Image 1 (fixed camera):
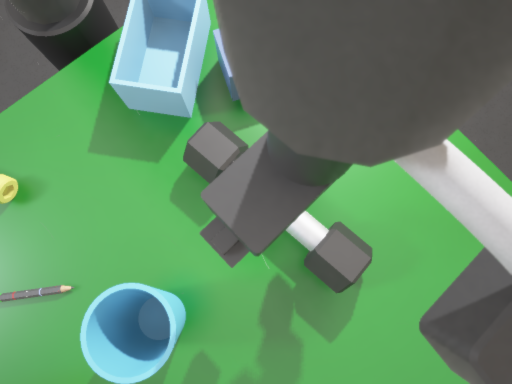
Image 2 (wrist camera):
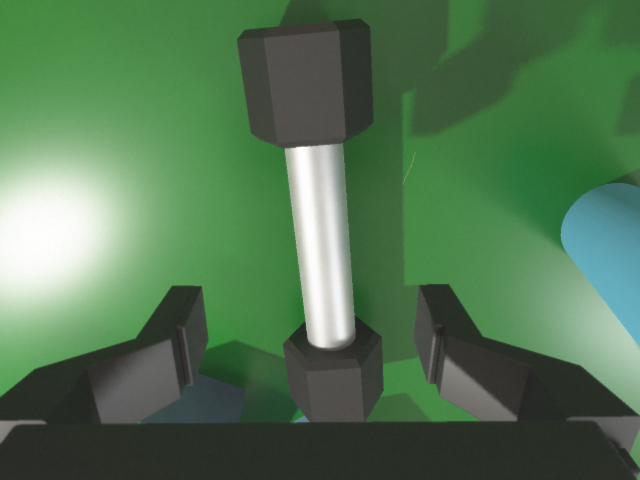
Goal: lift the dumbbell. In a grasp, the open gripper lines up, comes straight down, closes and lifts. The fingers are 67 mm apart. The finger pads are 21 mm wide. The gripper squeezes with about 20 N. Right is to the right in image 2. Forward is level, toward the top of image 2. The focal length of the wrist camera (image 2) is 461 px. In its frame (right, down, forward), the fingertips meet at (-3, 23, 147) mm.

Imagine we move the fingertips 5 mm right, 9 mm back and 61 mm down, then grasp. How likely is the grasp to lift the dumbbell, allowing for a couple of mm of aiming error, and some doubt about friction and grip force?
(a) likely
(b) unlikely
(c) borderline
c

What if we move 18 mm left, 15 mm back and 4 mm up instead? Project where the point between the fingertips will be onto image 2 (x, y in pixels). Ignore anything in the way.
(257, 358)
